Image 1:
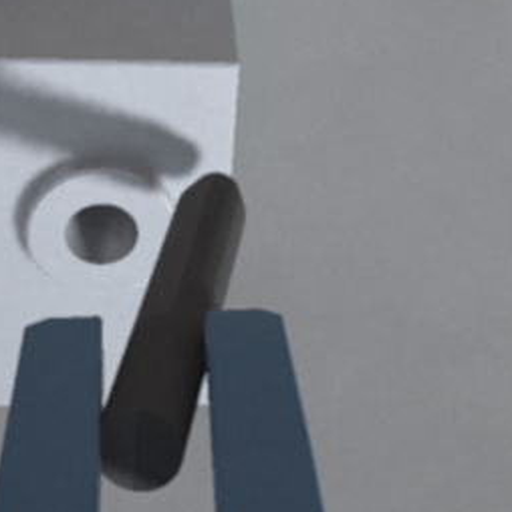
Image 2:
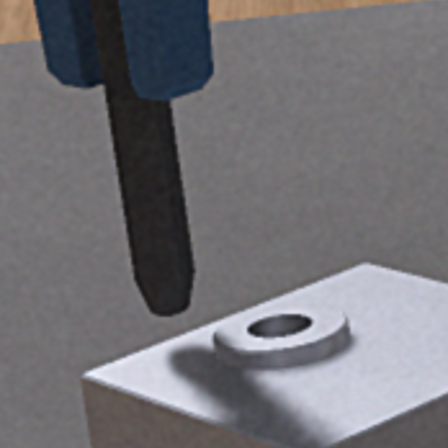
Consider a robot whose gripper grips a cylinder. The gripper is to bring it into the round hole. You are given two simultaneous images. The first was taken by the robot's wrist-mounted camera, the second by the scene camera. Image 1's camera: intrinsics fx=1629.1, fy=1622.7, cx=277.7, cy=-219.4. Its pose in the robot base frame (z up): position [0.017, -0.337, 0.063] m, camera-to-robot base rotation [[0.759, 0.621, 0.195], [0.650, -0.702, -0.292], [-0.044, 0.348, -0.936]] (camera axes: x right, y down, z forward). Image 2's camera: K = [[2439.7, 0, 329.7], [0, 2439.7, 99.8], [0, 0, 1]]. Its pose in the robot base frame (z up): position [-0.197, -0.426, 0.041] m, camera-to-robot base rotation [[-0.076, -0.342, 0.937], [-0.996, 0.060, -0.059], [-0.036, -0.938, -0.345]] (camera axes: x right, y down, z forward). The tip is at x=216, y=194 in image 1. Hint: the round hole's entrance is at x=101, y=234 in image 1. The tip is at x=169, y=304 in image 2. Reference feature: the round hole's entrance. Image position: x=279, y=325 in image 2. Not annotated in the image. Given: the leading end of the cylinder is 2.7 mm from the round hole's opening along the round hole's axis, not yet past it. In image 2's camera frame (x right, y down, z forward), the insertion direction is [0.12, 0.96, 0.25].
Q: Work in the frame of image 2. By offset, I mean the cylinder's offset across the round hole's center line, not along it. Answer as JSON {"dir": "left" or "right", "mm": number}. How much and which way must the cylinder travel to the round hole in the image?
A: {"dir": "right", "mm": 12.8}

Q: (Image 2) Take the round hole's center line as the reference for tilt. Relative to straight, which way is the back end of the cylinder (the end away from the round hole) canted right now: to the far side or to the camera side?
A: Camera side

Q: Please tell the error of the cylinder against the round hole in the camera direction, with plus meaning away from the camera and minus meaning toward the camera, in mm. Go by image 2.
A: +5.6 mm

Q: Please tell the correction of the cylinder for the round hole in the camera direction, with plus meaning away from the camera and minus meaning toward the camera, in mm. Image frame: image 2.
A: -5.6 mm

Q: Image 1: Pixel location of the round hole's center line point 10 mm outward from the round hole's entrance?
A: x=99, y=293

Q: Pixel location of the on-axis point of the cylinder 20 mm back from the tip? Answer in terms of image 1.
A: x=186, y=290

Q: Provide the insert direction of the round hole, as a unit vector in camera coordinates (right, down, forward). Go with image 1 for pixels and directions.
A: [-0.08, -0.36, 0.93]

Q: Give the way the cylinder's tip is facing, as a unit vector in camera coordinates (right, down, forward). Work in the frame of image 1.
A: [0.10, -0.21, 0.97]

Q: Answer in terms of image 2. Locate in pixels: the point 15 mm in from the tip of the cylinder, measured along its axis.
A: x=153, y=198

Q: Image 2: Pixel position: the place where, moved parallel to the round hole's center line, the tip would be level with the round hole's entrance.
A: x=172, y=325

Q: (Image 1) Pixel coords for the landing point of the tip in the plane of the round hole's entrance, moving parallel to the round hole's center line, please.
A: x=215, y=179

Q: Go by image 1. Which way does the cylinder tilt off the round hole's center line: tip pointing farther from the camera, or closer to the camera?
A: farther

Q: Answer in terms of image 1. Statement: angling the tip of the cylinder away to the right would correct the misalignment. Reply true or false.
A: false

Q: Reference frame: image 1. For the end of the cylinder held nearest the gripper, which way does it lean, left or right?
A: left
